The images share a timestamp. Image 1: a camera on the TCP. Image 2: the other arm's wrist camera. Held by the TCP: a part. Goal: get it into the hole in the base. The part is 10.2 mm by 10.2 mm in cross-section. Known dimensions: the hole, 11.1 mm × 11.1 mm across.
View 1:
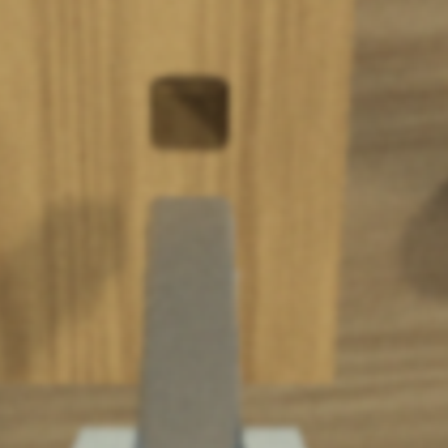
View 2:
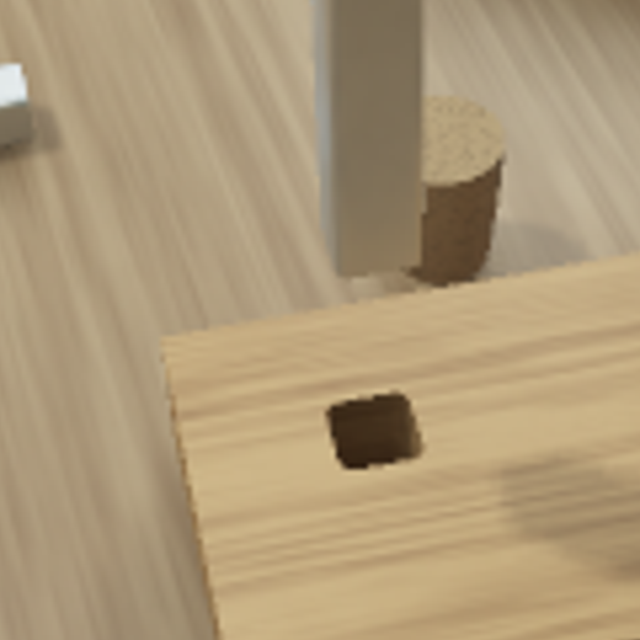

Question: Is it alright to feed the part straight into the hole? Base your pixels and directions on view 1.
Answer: Yes. It's lined up and straight, so guide it straight in.
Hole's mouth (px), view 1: x=189, y=114
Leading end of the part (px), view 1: x=189, y=235
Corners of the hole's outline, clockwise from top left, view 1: x=148, y=75, x=230, y=75, x=229, y=151, x=148, y=151
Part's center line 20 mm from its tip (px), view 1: x=189, y=318
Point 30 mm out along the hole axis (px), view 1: x=189, y=213
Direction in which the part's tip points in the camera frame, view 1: [0.00, -0.56, 0.83]
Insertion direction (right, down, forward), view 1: [0.00, -0.56, 0.83]
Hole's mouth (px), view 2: x=374, y=430
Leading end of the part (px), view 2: x=371, y=241
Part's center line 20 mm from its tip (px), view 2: x=368, y=115
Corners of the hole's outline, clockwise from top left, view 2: x=322, y=405, x=406, y=390, x=427, y=457, x=341, y=473
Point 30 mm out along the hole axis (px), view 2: x=371, y=274
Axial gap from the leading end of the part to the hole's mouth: 35.8 mm
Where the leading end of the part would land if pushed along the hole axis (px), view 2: x=374, y=430
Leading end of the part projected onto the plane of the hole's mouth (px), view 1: x=189, y=114
